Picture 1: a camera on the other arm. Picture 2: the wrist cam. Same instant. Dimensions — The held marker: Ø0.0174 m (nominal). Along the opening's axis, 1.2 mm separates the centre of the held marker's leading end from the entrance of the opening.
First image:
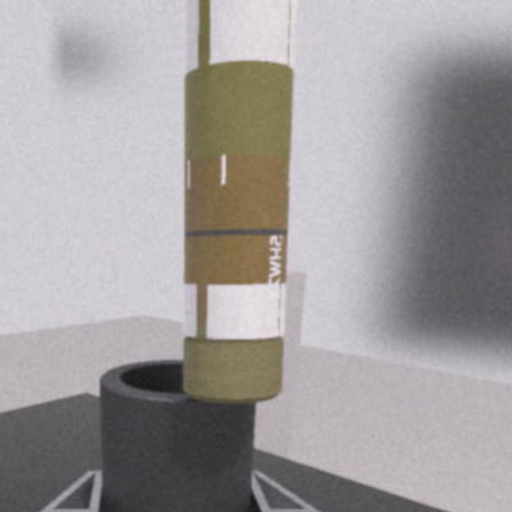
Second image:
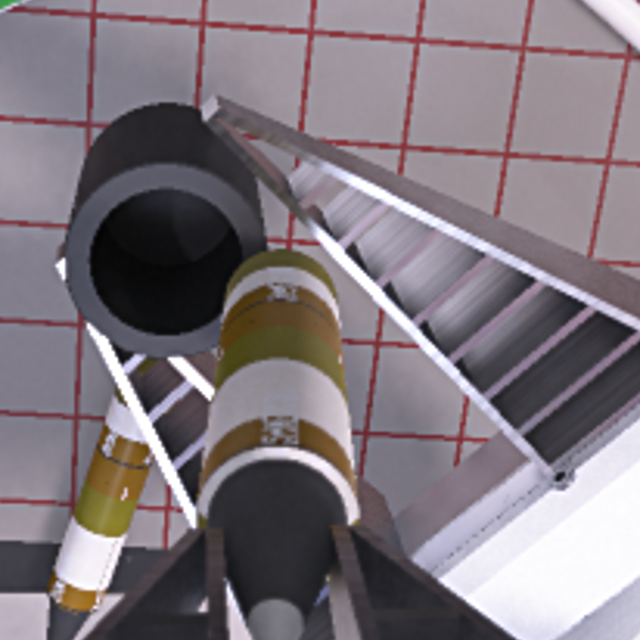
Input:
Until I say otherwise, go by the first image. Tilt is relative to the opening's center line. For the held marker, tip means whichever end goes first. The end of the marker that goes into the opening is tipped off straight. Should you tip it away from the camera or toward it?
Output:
away

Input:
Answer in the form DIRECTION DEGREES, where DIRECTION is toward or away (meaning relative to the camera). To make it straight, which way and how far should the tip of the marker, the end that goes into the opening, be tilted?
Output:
away 4.6

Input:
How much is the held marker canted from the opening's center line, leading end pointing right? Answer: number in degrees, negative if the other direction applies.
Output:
1.2

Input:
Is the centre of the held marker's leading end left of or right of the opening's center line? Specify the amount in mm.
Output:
10.4 mm right

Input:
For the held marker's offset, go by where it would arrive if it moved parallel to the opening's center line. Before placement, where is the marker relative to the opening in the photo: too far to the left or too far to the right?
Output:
It's too far to the right.

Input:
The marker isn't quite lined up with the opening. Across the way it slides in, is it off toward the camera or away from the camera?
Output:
toward

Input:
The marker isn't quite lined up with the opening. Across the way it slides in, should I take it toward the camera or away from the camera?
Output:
away

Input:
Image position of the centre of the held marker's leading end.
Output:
(232, 394)

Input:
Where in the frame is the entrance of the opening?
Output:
(178, 377)

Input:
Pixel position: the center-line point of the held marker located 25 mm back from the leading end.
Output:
(234, 250)

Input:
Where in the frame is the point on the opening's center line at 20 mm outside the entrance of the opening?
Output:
(179, 277)

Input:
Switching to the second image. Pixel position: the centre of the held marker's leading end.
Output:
(281, 301)

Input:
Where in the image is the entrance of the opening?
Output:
(166, 263)

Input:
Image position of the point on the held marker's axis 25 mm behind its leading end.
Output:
(280, 353)

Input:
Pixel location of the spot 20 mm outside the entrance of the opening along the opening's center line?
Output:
(165, 308)

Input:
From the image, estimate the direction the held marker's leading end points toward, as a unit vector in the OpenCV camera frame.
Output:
[0.04, -0.39, 0.92]

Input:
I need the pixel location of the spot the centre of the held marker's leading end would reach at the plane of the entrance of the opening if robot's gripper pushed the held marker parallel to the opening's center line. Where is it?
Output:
(280, 299)

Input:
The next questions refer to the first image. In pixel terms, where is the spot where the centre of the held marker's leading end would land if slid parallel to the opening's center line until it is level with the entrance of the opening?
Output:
(231, 400)

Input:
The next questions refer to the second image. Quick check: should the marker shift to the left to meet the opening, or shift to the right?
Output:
It should shift to the left.

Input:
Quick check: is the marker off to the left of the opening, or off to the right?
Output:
It's off to the right.
